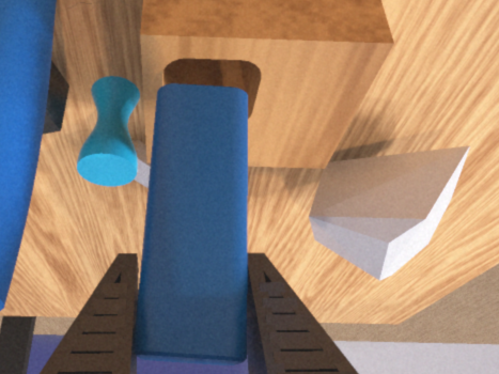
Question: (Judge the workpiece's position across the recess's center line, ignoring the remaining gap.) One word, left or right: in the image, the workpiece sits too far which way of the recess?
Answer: left
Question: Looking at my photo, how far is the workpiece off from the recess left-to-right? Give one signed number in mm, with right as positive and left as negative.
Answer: -3 mm
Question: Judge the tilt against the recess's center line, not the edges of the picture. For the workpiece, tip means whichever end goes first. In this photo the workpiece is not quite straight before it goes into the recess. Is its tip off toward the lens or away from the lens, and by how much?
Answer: Toward the lens, 7°
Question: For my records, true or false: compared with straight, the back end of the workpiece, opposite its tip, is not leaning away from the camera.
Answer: False
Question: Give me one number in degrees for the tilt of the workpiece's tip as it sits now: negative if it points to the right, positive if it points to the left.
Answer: -3°
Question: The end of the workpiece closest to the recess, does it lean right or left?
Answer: It leans right.
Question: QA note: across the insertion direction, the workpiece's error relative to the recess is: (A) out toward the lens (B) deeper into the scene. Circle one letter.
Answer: A
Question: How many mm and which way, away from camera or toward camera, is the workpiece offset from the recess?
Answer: 6 mm toward the camera.
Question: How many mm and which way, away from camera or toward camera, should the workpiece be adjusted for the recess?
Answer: 6 mm away from the camera.
